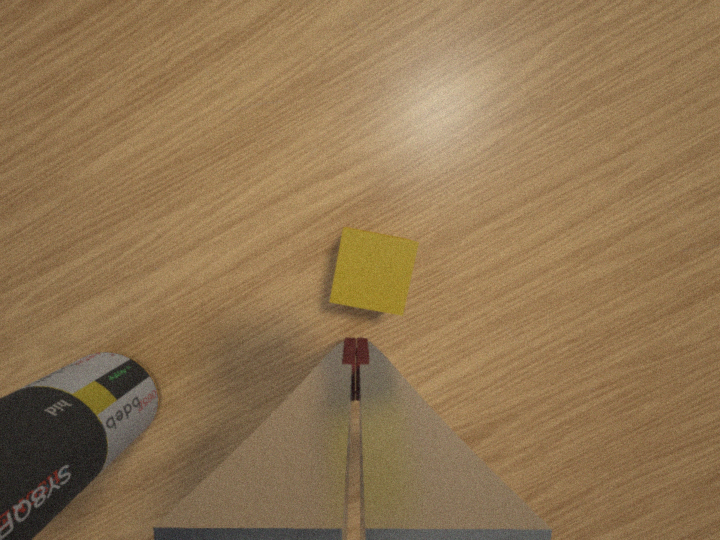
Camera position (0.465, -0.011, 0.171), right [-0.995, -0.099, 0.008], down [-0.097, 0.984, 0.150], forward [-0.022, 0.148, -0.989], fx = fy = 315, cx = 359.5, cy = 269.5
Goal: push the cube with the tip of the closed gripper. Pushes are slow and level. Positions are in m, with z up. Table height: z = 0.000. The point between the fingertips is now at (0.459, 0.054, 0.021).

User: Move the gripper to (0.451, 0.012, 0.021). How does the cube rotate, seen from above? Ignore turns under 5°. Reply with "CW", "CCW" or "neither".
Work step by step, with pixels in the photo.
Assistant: The push goes from (355, 352) to (382, 273).
In the photo, it goes mostly up.
The center of mass is at (371, 267).
The push's line passes right of the center of mass.
Pushing up, right of the center of mass, turns it counterclockwise.
Answer: CCW

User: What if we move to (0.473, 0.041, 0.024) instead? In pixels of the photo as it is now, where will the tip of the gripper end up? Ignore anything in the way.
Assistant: (331, 329)

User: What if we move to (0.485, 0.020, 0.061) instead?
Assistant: (293, 303)
